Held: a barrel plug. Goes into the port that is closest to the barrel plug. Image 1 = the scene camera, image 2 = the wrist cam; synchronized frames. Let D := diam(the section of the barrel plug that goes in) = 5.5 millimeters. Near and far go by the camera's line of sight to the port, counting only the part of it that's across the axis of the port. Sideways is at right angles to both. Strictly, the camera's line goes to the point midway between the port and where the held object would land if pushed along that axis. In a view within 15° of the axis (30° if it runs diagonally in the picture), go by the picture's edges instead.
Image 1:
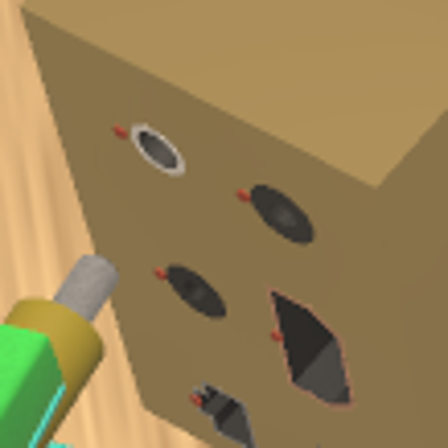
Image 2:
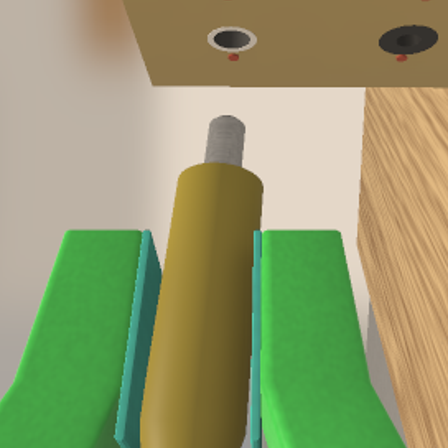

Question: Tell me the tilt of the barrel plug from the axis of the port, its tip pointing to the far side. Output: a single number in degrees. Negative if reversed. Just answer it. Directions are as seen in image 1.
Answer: 10
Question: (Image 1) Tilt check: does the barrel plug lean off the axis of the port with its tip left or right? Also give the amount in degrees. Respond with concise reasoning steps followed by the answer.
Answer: Tip at [101, 265]
10 mm back along its center line: [62, 326]
If it were straight, that would be at [47, 322]
The difference has a component of 13.1 px right
At about 8.43 px/mm, that's 13.1 / 8.43 = 1.6 mm
Its rear end leans asin(1.6 / 10) = 9° that way, so its tip points left
Answer: 9° left
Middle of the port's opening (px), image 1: [158, 150]
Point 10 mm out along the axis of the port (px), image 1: [106, 203]
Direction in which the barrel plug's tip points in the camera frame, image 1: [0.31, -0.70, 0.64]
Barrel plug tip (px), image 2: [227, 122]
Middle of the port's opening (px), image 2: [232, 39]
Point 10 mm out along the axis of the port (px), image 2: [230, 92]
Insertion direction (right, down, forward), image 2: [0.00, -0.92, 0.39]
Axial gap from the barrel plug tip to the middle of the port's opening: 17.7 mm
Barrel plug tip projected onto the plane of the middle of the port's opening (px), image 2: [230, 21]
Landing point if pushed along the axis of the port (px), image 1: [193, 168]
